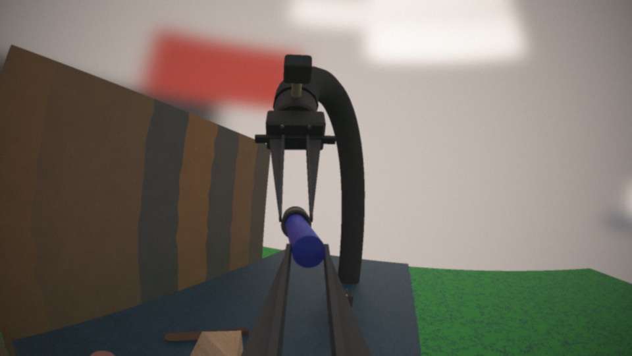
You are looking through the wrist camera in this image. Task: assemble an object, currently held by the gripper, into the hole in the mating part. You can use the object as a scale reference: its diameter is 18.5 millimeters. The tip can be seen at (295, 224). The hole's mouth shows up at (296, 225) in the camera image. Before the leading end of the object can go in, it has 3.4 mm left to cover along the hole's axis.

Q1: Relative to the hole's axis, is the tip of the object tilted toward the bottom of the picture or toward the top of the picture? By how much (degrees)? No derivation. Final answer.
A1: 1 degree up
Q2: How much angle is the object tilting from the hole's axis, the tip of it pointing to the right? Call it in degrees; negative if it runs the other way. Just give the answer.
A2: -3
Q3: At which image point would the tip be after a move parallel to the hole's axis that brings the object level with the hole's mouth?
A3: (295, 224)
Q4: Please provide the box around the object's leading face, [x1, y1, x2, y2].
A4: [285, 214, 306, 234]
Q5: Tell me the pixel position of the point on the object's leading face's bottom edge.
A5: (295, 234)
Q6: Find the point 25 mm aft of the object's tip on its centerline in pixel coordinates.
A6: (298, 229)
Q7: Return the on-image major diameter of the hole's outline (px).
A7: 23
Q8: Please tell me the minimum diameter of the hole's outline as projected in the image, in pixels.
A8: 23
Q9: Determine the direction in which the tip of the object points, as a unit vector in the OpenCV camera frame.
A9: [-0.15, 0.01, 0.99]
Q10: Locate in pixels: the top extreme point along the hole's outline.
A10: (296, 213)
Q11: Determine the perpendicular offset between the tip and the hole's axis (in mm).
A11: 0.8
